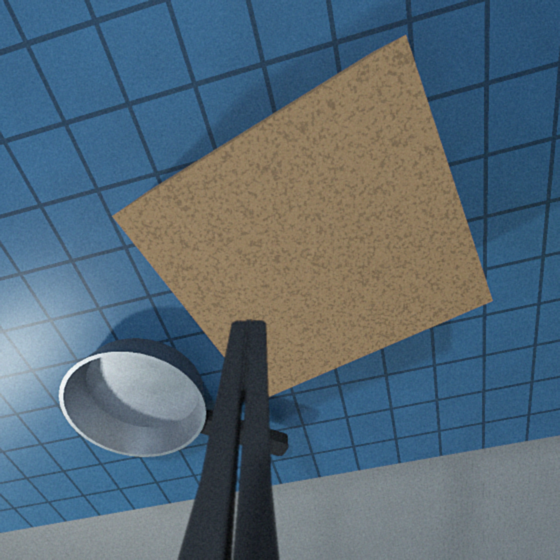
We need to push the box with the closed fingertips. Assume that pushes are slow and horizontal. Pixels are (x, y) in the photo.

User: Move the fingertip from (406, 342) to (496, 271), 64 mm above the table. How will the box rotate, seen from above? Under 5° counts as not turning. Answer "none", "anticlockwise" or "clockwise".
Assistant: anticlockwise
